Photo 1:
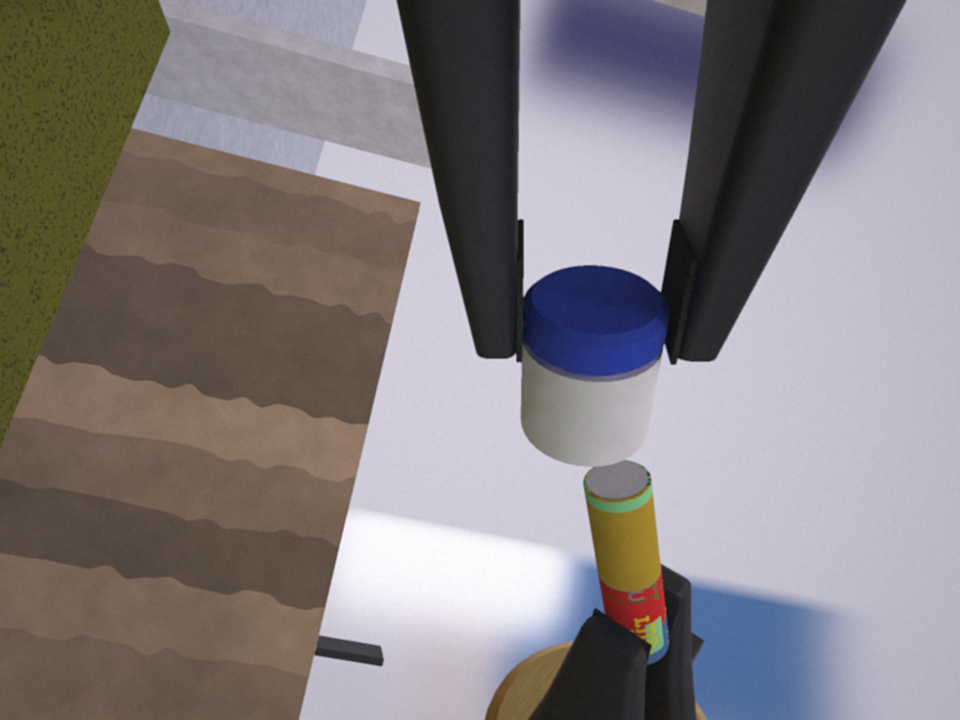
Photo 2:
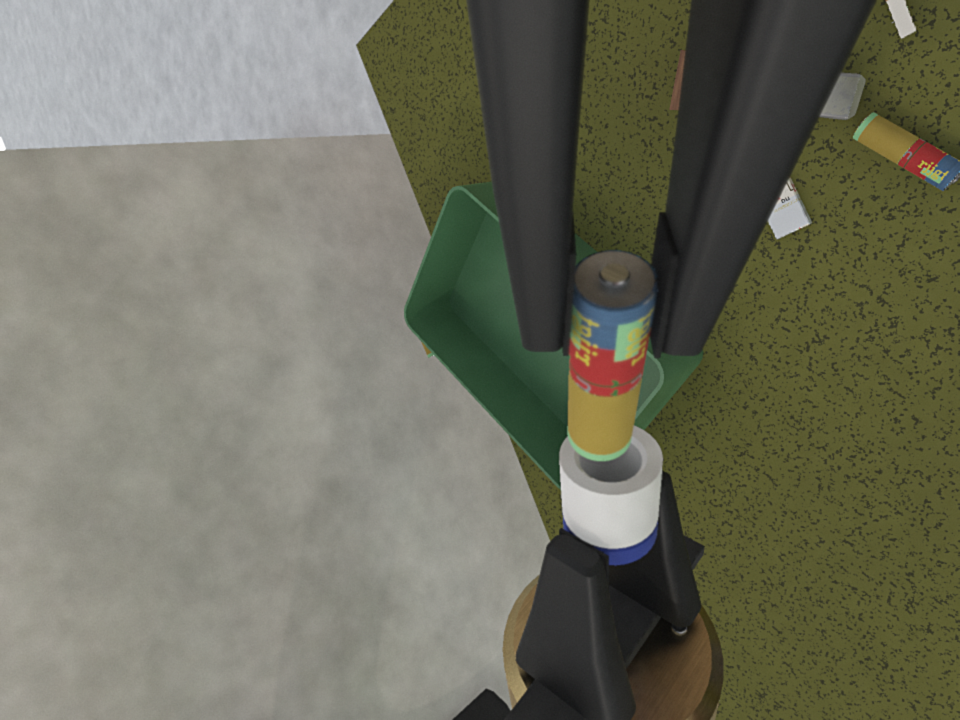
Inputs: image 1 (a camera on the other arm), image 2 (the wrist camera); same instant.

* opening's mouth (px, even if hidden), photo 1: (583, 419)
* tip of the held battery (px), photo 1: (616, 478)
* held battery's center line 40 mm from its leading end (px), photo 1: (634, 611)
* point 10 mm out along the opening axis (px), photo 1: (580, 454)
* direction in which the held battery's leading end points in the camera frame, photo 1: [-0.20, -0.88, -0.43]
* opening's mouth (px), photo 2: (610, 455)
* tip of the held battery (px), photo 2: (599, 433)
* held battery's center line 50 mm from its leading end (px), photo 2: (614, 278)
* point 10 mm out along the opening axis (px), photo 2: (610, 426)
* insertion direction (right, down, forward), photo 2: [0.12, 0.79, 0.60]
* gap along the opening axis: 15.0 mm
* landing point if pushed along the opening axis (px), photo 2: (599, 478)
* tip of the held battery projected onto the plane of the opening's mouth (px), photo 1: (624, 427)
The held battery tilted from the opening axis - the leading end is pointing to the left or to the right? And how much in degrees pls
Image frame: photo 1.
left, 13°
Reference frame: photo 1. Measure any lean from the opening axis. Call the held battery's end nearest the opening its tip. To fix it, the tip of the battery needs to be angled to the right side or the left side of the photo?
It needs to be angled to the right side.
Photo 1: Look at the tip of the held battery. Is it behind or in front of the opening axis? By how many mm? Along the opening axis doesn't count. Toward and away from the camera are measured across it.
in front, 0.5 mm
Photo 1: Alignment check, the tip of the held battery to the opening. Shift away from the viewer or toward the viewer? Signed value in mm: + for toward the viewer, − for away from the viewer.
-0.5
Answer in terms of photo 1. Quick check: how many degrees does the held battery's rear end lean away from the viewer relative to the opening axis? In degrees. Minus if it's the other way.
-9
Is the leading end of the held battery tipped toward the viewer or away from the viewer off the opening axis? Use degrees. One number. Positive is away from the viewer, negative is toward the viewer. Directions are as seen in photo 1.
9
